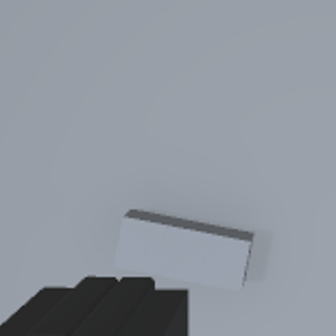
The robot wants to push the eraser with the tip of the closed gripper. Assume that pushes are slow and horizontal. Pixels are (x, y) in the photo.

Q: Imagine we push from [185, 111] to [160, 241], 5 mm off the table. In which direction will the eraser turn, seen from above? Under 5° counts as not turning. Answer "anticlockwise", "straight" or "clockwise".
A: anticlockwise
